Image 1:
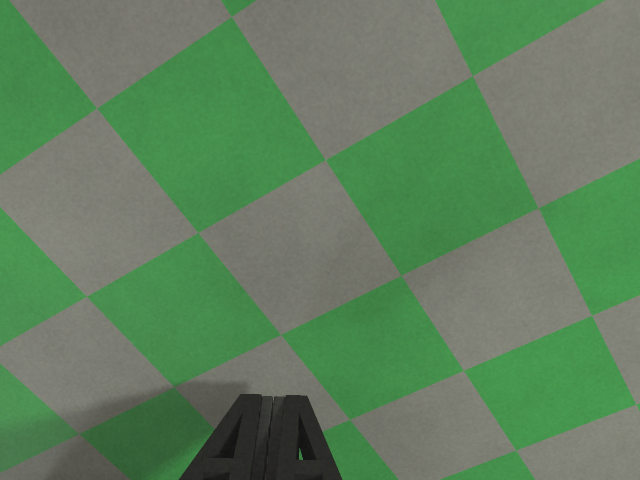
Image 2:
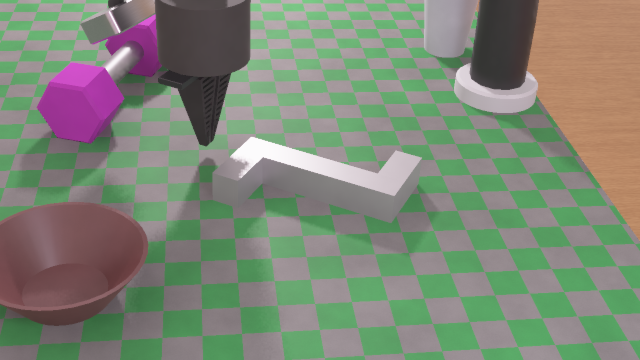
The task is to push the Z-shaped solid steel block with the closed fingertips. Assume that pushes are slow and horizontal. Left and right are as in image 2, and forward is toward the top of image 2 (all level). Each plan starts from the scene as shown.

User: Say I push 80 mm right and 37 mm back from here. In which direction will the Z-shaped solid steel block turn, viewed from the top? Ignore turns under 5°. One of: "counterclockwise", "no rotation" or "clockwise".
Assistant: no rotation

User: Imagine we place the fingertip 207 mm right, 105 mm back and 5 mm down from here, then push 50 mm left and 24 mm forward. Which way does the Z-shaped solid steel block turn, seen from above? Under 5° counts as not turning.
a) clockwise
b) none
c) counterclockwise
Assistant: b

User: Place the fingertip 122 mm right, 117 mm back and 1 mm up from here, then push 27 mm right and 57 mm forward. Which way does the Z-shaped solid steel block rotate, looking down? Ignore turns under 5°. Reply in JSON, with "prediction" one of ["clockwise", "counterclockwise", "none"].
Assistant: {"prediction": "counterclockwise"}

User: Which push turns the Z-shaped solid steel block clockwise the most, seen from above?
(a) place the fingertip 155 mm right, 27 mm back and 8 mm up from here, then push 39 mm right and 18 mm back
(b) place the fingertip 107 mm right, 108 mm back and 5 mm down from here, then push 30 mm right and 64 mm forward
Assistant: (a)

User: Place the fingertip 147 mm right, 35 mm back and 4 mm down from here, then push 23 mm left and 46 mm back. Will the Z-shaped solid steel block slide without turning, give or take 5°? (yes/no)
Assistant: no

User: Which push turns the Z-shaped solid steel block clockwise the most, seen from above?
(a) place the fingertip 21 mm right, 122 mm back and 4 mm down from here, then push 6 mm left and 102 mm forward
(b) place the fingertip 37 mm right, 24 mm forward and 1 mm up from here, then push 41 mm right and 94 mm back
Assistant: (a)

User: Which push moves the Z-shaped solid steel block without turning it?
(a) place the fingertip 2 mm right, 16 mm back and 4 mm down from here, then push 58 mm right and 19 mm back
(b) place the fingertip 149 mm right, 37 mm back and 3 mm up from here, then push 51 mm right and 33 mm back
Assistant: (a)

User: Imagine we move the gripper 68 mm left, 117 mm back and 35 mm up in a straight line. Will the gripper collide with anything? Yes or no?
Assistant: No

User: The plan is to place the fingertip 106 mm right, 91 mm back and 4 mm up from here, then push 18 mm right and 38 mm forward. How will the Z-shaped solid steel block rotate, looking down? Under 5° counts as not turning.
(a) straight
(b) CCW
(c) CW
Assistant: b

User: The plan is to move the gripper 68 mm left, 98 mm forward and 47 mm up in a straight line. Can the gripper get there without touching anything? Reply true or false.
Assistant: true

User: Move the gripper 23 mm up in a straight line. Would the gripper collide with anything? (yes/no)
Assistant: no
